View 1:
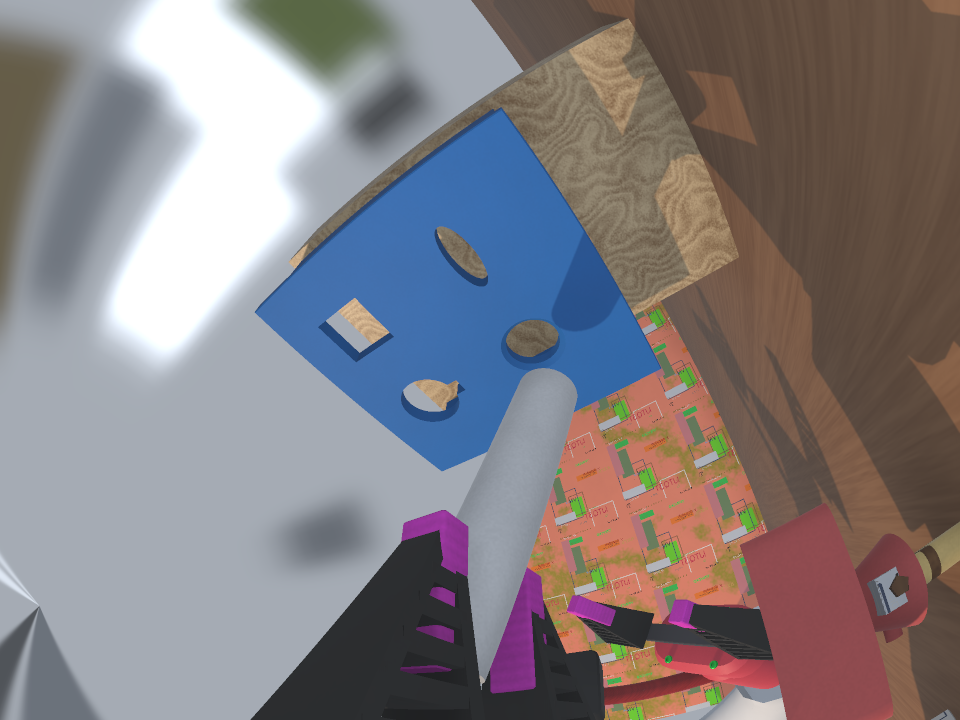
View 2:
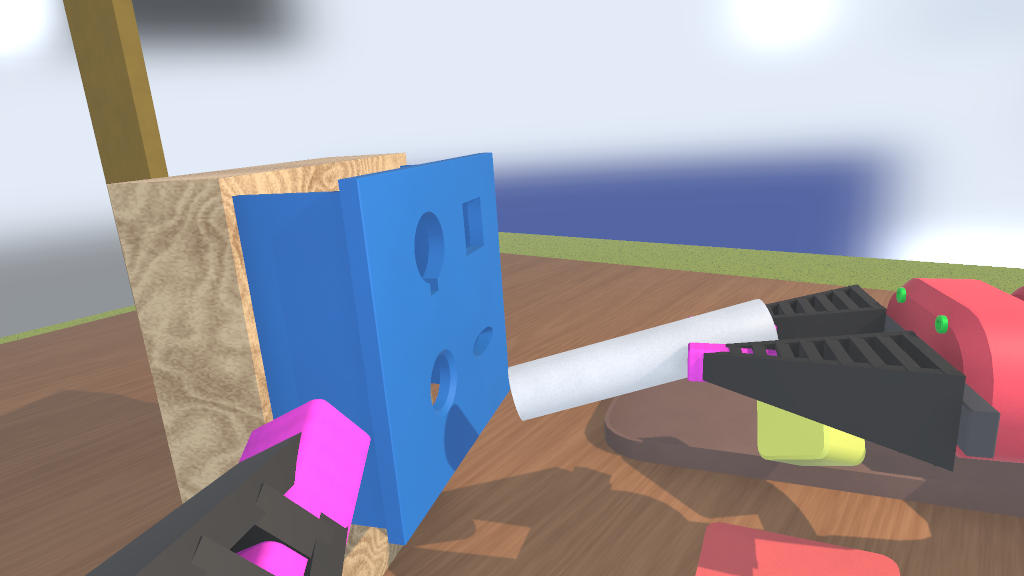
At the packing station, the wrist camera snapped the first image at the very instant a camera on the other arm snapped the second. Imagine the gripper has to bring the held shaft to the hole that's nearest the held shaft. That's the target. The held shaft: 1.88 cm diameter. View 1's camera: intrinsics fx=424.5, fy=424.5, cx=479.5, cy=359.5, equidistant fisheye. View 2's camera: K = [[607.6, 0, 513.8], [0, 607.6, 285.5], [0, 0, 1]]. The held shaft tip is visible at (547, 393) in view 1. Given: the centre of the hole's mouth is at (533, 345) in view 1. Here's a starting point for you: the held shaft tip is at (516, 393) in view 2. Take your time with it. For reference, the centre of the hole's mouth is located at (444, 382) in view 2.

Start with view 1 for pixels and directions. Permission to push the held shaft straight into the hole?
No. Tilt the held shaft's rear end 18° right and 8° away from the camera, pivoting on its tip. Shift the held shaft 2.3 mm left and 0.9 mm away from the camera. Then guide it straight in.
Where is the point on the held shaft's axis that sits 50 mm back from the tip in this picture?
(498, 522)
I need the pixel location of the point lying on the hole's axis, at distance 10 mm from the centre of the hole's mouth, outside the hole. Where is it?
(536, 363)
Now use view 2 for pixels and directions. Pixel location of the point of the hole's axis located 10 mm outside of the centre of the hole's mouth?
(470, 384)
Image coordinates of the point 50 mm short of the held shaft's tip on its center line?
(658, 355)
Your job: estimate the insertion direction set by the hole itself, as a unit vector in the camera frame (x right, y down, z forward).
[-0.96, -0.01, 0.29]
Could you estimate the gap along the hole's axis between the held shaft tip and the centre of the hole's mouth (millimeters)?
26.5 mm
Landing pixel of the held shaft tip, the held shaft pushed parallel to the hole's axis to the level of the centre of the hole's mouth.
(444, 389)
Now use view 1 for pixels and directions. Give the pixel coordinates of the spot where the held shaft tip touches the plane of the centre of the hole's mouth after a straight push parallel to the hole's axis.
(539, 342)
